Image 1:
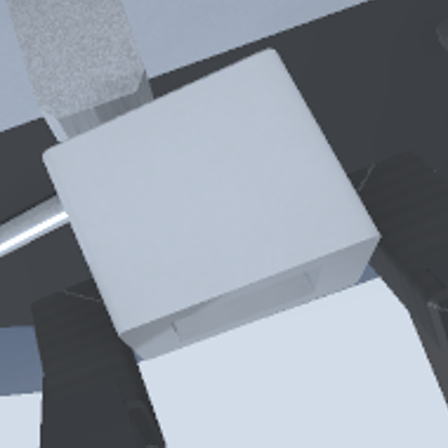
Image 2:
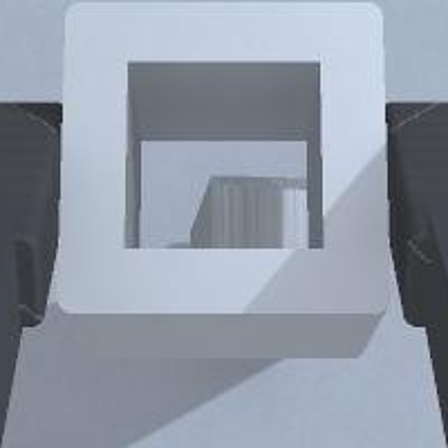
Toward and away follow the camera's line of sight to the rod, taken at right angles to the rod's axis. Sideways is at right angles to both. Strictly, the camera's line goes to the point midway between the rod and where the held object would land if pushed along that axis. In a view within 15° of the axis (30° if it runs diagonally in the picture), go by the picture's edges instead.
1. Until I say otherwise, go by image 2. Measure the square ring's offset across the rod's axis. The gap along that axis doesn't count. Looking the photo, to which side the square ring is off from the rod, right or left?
Left

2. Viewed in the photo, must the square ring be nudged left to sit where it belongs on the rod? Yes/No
No

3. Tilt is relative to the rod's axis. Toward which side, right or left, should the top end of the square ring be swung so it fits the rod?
right

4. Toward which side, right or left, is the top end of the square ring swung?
left

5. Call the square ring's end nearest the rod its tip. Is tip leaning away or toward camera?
away

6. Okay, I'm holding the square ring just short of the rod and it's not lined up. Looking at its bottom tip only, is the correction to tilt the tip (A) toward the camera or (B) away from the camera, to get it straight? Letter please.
A

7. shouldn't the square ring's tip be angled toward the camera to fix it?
yes
